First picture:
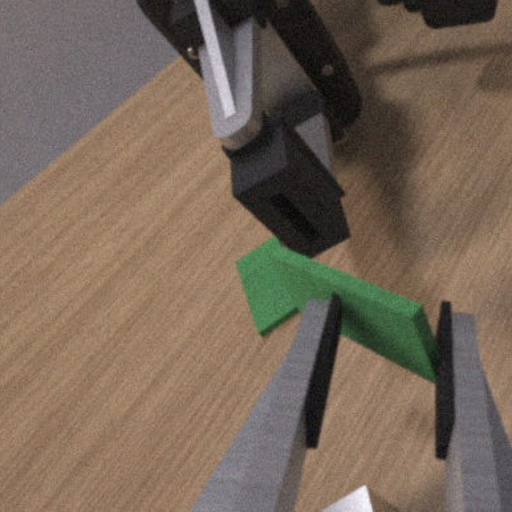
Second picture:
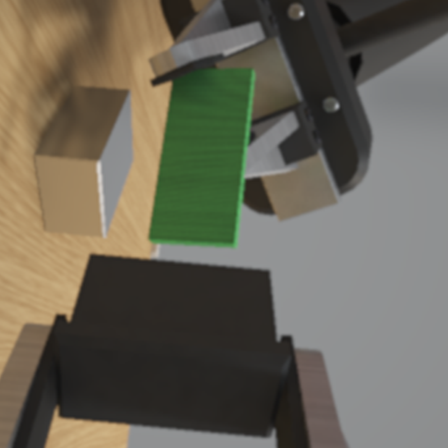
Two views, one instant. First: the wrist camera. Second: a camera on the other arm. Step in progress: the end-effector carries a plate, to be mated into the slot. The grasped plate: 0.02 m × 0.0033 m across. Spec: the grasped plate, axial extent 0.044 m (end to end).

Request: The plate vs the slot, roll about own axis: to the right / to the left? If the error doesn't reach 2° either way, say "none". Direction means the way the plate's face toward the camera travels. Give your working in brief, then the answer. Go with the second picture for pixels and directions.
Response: Across its tip, its midline runs from (149, 241) to (235, 246)
Matched to the slot, that would run from (147, 238) to (236, 249)
So it's rolled about 15° to the left
Answer: Left
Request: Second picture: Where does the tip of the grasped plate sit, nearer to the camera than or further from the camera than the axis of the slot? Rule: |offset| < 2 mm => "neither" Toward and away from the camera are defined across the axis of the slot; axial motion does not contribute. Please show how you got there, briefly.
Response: The second picture: tip at (191, 244), slot at (176, 294)
The first picture: tip at (289, 280), slot at (296, 218)
Let g be the gap along the axis, d the offset away from the second picture's camera, and s the offset to the right in the second picture
s ≈ 2.2 mm
In the second picture it looks 11.4 mm out along the axis: 0.65 g - 0.76 d + 0.01 s = 11.4
In the first picture it looks 14.3 mm out along the axis: 0.68 g + 0.31 d - 0.67 s = 14.3
Solving: g = 21.6 mm, d = 3.5 mm
Answer: Further
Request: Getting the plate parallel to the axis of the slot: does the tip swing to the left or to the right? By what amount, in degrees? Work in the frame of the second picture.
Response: Right, 3°
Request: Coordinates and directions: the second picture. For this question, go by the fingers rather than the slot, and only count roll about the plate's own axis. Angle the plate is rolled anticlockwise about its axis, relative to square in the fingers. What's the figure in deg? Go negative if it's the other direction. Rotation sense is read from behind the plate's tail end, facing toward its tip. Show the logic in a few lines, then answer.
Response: Across its tip, its midline runs from (149, 241) to (235, 246)
Square in the fingers, that would run from (162, 248) to (224, 238)
So it's rolled about 32° anticlockwise
Answer: 32
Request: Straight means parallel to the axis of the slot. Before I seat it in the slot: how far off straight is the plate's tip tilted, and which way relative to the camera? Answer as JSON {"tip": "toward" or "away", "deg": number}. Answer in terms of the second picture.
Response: {"tip": "away", "deg": 38}
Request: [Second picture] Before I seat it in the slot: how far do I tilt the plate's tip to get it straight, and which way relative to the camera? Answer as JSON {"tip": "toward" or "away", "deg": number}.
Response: {"tip": "toward", "deg": 38}
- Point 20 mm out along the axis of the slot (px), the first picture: (306, 272)
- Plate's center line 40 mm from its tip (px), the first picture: (413, 339)
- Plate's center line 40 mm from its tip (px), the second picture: (211, 87)
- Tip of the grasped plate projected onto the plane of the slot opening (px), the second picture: (187, 309)
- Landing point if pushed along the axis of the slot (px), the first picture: (280, 220)
